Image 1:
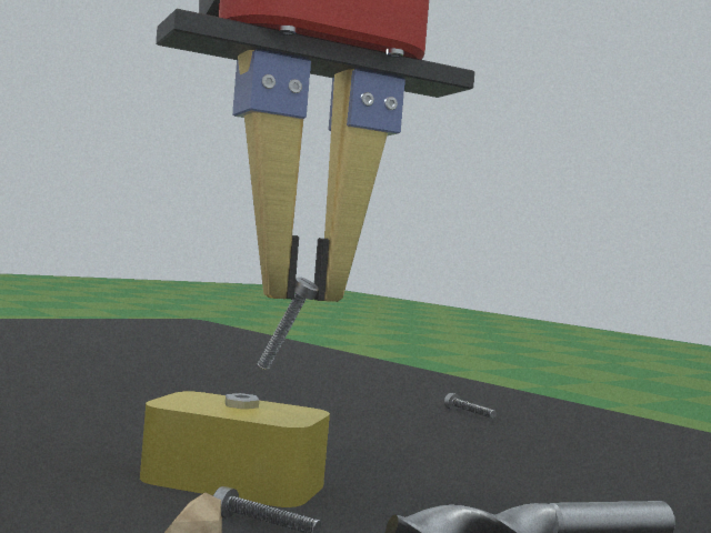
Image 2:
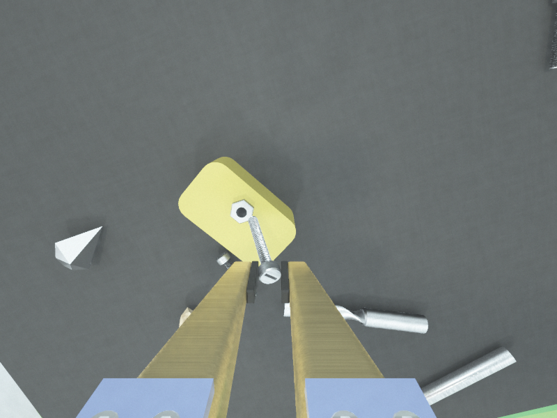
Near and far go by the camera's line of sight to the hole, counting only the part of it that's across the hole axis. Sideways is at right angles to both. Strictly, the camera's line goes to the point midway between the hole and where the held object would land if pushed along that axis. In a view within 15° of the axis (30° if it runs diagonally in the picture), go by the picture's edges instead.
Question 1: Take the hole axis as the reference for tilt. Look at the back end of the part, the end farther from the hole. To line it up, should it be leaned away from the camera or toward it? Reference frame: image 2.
Toward it
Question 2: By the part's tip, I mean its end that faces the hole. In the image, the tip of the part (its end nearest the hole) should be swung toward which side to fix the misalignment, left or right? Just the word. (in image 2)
right
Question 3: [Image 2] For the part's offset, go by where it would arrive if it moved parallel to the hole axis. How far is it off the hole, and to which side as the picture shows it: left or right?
5 mm to the right
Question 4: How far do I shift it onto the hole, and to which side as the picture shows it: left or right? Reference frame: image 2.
5 mm to the left
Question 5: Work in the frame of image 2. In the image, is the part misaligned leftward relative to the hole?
No
